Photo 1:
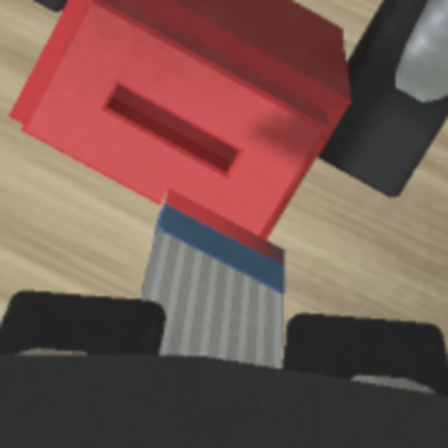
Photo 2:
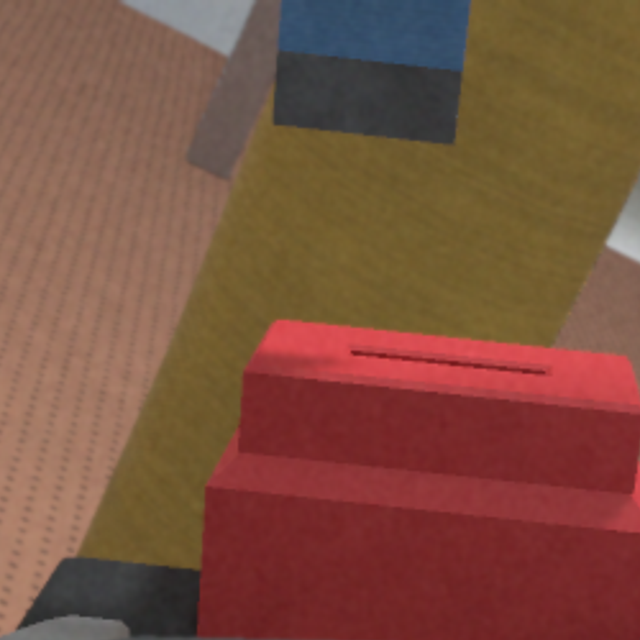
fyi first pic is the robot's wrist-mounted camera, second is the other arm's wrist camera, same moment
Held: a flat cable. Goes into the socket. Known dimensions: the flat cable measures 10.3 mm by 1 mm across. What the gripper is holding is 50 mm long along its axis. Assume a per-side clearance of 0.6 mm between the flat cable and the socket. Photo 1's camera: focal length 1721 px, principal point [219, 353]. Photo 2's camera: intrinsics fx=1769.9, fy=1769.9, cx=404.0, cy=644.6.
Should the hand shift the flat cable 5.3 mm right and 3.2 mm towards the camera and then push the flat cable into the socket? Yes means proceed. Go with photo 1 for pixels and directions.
No. That move goes the wrong way. Shift the flat cable 5.3 mm left and 3.2 mm towards the camera. Then guide it straight in.
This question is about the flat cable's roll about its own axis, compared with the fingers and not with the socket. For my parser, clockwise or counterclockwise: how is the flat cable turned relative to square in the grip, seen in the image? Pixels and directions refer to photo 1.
clockwise
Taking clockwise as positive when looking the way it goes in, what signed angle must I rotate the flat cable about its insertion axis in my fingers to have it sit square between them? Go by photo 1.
-24°
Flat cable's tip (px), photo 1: [224, 224]
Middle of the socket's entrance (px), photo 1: [173, 130]
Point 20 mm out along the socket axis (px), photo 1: [155, 205]
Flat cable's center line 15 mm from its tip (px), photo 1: [216, 289]
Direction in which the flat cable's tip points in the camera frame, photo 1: [0.04, -0.37, 0.93]
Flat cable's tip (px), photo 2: [363, 133]
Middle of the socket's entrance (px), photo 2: [448, 359]
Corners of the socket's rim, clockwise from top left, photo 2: [351, 345], [546, 365], [547, 374], [348, 353]
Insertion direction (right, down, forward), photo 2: [-0.09, 0.92, 0.37]
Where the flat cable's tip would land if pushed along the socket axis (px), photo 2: [346, 343]
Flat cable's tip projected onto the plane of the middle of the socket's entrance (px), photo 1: [229, 178]
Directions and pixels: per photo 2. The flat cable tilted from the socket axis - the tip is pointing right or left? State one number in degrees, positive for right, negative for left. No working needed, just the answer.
-1
